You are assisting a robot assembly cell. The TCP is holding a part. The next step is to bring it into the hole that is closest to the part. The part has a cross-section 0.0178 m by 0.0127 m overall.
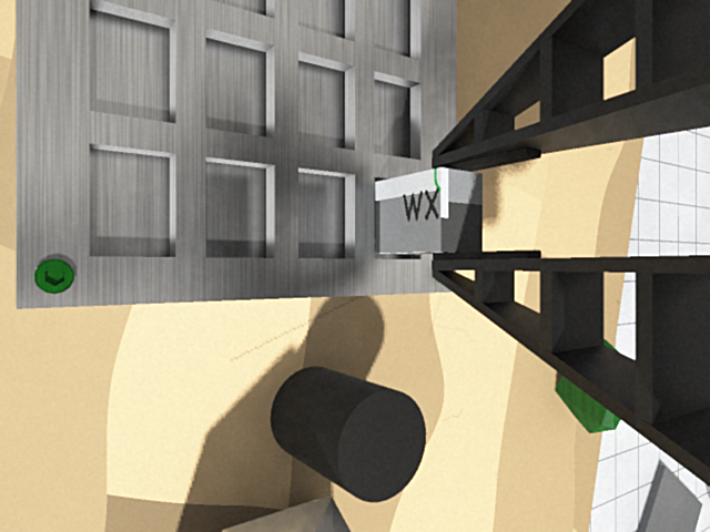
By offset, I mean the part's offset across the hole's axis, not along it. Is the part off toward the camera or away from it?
toward
